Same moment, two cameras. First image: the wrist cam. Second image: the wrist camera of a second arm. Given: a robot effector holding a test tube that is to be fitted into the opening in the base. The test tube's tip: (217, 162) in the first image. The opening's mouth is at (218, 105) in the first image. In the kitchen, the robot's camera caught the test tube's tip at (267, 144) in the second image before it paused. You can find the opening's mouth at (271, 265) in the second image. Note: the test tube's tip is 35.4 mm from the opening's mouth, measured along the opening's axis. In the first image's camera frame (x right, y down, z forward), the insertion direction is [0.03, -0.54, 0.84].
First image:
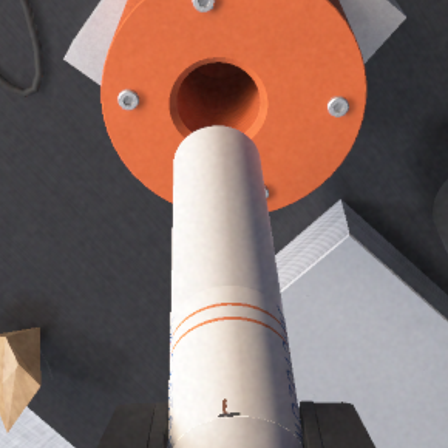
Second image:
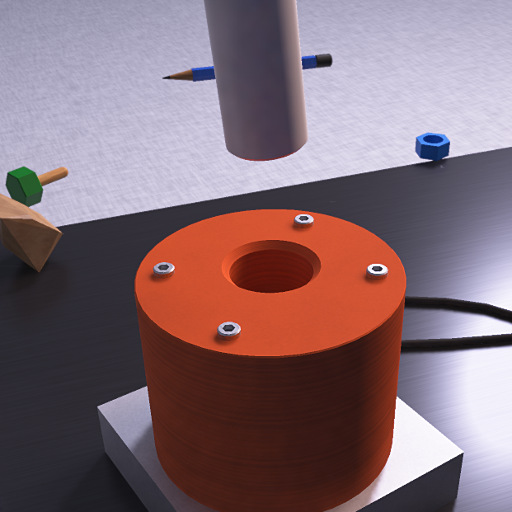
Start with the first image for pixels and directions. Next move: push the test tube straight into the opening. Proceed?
Not yet. Swing the test tube's back end 2° left and 4° closer to the camera, pivoting on its tip. Then slide it straight in.
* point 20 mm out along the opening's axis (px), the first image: (217, 135)
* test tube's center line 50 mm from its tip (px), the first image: (225, 297)
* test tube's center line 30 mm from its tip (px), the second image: (252, 23)
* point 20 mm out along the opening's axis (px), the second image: (269, 199)
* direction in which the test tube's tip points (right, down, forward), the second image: [0.11, 0.80, 0.59]
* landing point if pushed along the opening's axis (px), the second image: (270, 264)
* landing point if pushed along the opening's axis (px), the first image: (218, 106)
